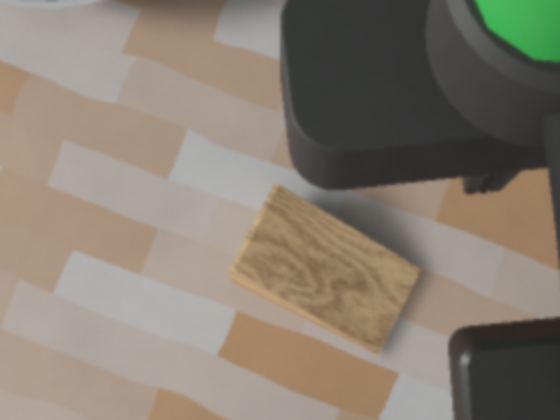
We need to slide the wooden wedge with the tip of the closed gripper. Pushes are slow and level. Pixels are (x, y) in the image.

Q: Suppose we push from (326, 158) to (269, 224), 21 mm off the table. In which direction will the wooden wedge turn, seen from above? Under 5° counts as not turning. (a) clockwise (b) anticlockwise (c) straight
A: b
